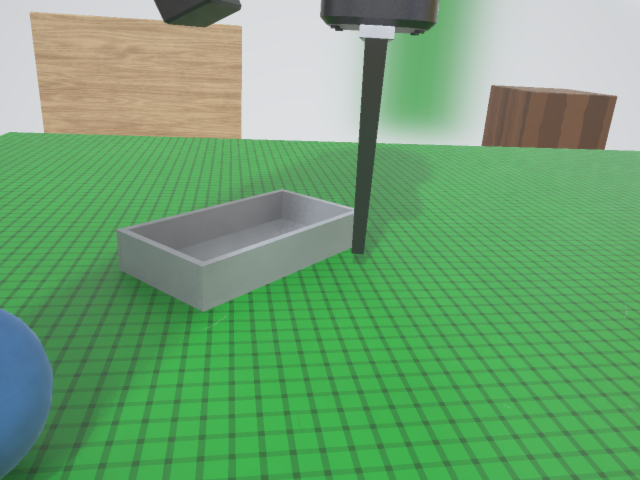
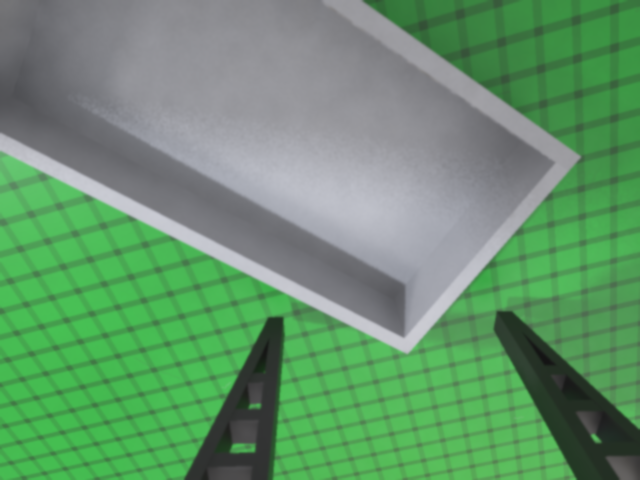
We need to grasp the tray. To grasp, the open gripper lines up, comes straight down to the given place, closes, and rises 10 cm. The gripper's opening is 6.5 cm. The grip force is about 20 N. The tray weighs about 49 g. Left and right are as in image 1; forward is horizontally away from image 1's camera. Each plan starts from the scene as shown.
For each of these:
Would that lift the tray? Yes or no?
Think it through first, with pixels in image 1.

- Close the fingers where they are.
Open fingertips: (357, 250) and (360, 216)
Their height above the table: 0.9 cm
Way in: clear.
The fingers overlap it by 1.3 cm from their tips.
They only catch its edge, so the first finger pushes it aside.
Answer: No

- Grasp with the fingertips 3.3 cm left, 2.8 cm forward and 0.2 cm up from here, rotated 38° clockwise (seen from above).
Open fingertips: (271, 222) and (339, 205)
Their height above the table: 1.1 cm
Way in: clear.
The fingers overlap it by 1.2 cm from their tips.
Width at the pads: 0.3 cm
Once gripped, the pads press on it head-on.
Weight: about 49 g
Center of mass: (250, 243), 6.2 cm horizontally from the middle of where it's gripped
The pads can hold that.
Answer: Yes

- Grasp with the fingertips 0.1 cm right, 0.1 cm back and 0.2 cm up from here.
Open fingertips: (360, 248) and (362, 215)
Their height above the table: 1.1 cm
Way in: clear.
The fingers overlap it by 1.2 cm from their tips.
They meet a corner or a slope.
That's too steep for friction to hold.
Answer: No
